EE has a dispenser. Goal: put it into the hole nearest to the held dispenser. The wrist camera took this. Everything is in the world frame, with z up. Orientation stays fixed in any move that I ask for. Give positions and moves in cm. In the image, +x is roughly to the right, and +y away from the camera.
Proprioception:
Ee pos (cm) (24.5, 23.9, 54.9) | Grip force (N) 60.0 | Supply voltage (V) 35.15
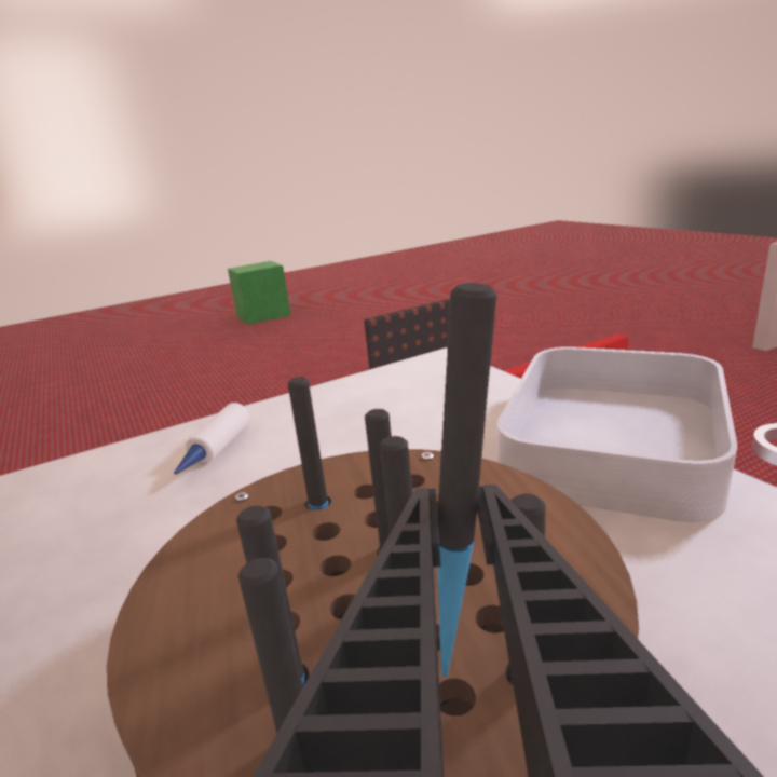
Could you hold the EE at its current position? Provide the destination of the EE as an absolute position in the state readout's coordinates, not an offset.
(24.5, 23.9, 54.9)

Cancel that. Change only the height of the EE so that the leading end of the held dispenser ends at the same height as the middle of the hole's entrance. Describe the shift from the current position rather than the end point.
(0.0, 0.0, -1.3)
